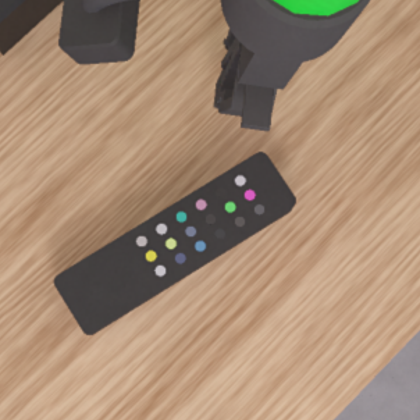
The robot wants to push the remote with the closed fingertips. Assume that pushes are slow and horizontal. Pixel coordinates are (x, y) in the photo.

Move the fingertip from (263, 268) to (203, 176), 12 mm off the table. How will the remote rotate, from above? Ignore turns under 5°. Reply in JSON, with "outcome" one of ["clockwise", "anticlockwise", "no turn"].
{"outcome": "anticlockwise"}
